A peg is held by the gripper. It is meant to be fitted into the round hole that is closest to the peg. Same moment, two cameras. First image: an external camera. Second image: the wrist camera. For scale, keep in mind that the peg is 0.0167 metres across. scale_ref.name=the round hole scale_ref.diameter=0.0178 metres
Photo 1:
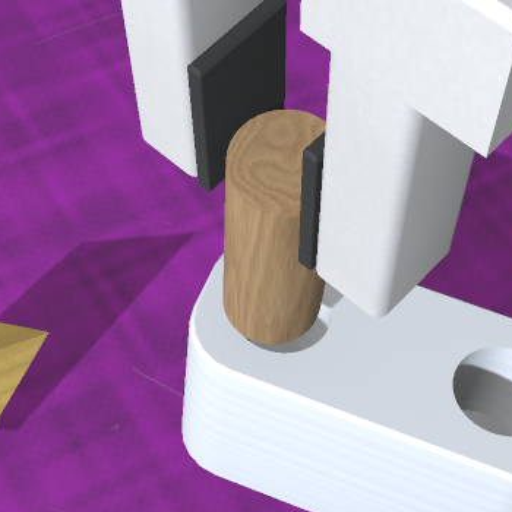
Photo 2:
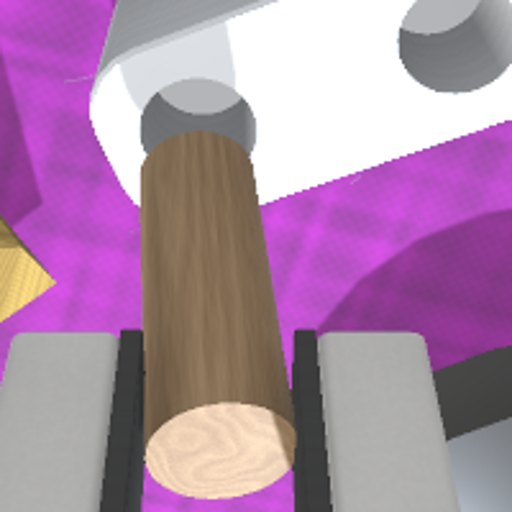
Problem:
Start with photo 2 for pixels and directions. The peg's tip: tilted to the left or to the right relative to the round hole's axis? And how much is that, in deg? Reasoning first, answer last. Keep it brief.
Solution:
Tip at (196,176)
30 mm back along its center line: (211,338)
If it were straight, that would be at (189,306)
The difference has a component of 24.7 px to the right
At about 8.35 px/mm, that's 24.7 / 8.35 = 3.0 mm
Its back end leans asin(3.0 / 30) = 6° that way, so its tip points to the left
So: left, 6°
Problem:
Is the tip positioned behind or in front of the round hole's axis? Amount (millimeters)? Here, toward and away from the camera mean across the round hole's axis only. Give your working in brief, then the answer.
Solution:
Photo 2: tip at (196,176), round hole at (198,131)
Photo 1: tip at (271,299), round hole at (281,310)
Let g be the gap along the axis, d the offset away from photo 2's camera, and s the offset to the right in photo 2
s ≈ 0.2 mm
In photo 2 it looks 6.5 mm out along the axis: 0.47 g + 0.88 d = 6.5
In photo 1 it looks 1.6 mm out along the axis: 0.57 g - 0.66 d - 0.49 s = 1.6
Solving: g = 7.1 mm, d = 3.6 mm
So: behind, 3.6 mm
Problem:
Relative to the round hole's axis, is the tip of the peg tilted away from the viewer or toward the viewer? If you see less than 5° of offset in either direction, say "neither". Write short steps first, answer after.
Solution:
If it were straight, the peg would be seen about 31° from end-on
It's seen about 41° from end-on
Its back end leans 41 - 31 = 10° away from the viewer, so its tip points toward the viewer
So: toward
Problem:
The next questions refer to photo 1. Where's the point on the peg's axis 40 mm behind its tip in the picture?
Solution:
(285,183)
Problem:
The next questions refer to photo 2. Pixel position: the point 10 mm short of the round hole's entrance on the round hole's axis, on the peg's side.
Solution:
(196,165)
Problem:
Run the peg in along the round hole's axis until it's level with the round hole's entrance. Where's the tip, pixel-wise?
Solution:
(198,152)
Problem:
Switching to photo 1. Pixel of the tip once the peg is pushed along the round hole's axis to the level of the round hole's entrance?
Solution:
(267,322)
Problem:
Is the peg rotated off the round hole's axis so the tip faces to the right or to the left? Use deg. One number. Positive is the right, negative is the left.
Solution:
1
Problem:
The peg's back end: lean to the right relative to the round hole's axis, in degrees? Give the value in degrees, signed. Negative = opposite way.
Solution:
-1
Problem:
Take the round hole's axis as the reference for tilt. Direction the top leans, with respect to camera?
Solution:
Toward the camera.
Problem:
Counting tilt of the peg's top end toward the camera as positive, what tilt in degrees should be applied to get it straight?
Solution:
-11°
